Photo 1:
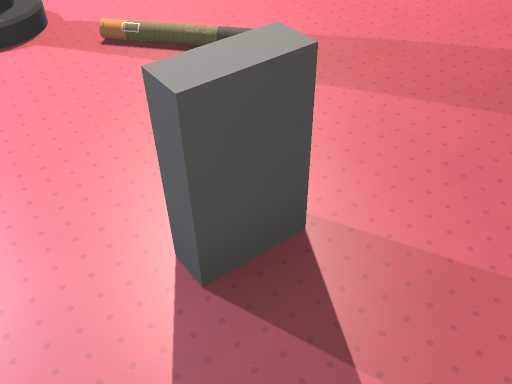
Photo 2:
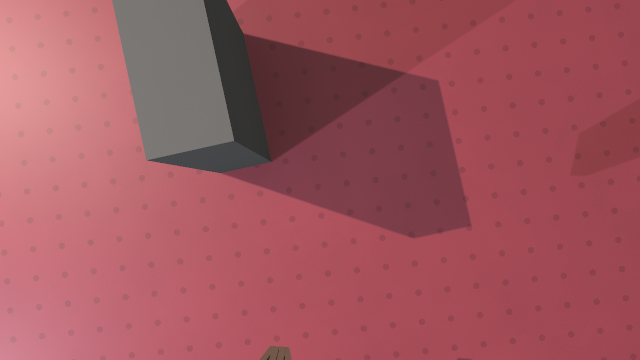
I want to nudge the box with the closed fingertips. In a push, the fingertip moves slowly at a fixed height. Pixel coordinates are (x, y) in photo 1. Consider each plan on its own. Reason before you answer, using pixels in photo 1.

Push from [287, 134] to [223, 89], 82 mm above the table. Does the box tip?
Center of mass: [238, 162]
The push is 82 mm up, and the edge of the base is 12 mm past the center of mass.
Tipping takes table friction over about 0.1, and most tables have more.
Answer: Yes.

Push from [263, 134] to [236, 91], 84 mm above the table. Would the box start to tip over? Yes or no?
Center of mass: [238, 162]
The push is 84 mm up, and the edge of the base is 13 mm past the center of mass.
Tipping takes table friction over about 0.2, and most tables have more.
Answer: Yes
